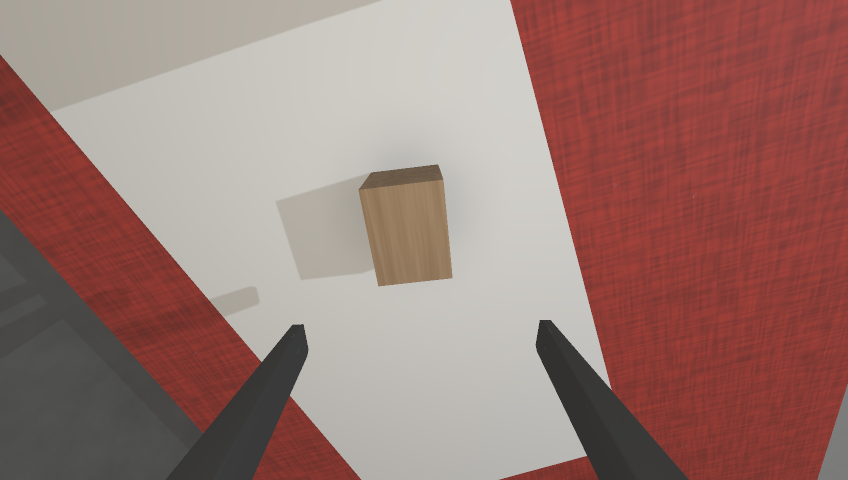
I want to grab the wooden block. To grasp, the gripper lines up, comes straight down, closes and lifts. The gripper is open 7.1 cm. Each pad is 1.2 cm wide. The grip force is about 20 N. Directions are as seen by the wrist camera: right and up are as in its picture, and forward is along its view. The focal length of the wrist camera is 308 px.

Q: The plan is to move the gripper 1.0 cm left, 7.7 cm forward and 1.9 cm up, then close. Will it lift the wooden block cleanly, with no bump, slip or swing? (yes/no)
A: yes

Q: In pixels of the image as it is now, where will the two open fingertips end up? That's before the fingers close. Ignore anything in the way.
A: (341, 258) and (469, 256)

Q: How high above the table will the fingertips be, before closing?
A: 2.3 cm
